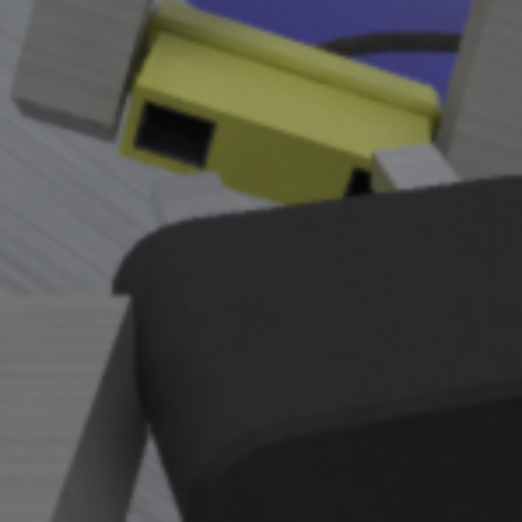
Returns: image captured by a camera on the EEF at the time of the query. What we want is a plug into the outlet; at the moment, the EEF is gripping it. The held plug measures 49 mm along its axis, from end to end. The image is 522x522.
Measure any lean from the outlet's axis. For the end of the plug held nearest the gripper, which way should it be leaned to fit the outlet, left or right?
left
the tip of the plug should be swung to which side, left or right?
right
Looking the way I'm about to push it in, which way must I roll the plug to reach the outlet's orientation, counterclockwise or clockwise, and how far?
Clockwise, 18.0°.
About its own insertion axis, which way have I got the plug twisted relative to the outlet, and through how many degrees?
Counterclockwise, through 18.0 degrees.
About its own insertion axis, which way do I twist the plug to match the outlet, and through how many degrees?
Clockwise, through 18.0 degrees.
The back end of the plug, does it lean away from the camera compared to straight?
Yes
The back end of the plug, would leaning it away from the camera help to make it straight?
No
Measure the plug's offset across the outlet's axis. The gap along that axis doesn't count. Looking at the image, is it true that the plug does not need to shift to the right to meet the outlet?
Yes
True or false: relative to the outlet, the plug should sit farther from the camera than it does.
True
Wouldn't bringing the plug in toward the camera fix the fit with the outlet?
No
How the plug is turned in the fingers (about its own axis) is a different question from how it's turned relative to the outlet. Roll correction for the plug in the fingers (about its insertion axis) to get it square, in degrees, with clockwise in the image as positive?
-2.8°
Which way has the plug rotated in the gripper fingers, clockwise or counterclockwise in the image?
Clockwise
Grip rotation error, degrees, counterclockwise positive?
-2.8°
